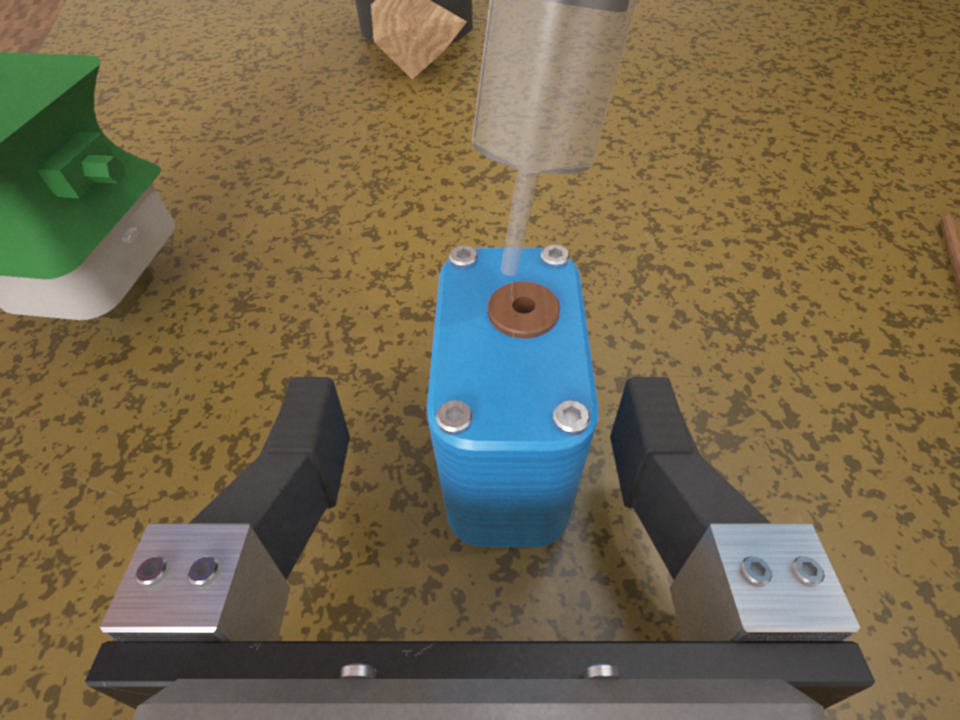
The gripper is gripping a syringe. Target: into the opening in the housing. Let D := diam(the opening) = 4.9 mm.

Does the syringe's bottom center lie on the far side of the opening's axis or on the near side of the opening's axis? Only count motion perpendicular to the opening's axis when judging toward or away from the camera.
Far side
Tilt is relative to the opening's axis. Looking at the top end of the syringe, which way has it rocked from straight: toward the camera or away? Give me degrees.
Away from the camera, 15°
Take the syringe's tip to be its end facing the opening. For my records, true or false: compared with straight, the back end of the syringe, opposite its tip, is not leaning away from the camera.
False
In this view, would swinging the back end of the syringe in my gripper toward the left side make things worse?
No
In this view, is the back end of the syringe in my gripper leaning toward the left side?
No
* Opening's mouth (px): (523, 305)
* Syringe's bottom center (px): (508, 271)
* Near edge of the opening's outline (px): (523, 313)
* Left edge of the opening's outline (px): (512, 304)
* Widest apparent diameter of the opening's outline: 23 px
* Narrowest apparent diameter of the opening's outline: 17 px
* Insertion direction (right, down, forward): [0.03, 0.61, 0.79]
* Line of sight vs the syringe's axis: 62°
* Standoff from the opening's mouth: 8.2 mm
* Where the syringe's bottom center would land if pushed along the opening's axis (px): (508, 300)
